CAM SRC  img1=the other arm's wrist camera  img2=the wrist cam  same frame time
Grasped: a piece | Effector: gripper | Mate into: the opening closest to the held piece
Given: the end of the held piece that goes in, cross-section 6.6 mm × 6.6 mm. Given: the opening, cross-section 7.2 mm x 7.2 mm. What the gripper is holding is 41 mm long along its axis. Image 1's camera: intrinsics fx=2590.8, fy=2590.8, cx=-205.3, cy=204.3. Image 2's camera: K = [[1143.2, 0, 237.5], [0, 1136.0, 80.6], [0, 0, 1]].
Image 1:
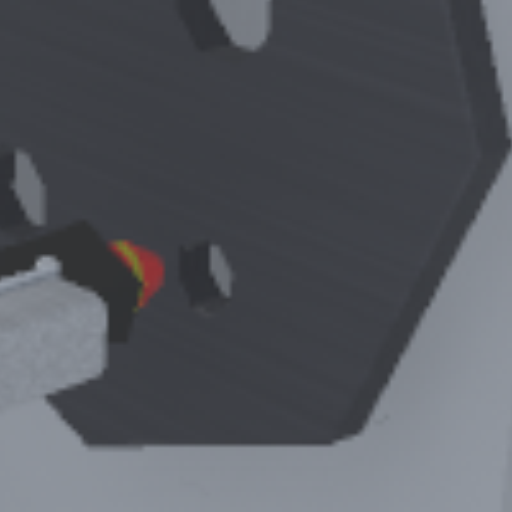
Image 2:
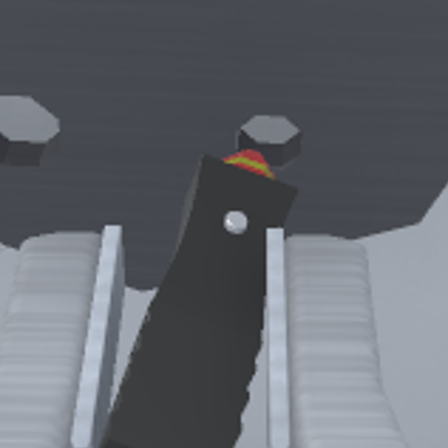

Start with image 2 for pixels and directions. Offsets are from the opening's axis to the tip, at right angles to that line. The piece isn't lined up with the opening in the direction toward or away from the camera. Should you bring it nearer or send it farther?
Farther

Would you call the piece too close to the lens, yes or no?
Yes

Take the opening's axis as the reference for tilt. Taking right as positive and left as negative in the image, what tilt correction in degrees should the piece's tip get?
-7°

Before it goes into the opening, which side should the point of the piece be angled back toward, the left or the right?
It should be angled back toward the left.

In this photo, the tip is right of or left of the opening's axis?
Left

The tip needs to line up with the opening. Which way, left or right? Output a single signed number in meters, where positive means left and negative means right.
-0.0018
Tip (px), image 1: (154, 269)
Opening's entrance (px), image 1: (202, 276)
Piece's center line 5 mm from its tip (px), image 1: (112, 279)
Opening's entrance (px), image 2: (269, 143)
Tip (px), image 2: (250, 161)
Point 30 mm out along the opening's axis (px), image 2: (254, 347)
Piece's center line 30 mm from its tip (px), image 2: (186, 376)
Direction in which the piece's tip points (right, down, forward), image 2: [0.19, -0.57, 0.80]
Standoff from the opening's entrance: 0.0050 m
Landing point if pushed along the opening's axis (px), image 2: (253, 132)
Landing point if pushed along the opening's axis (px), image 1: (191, 258)
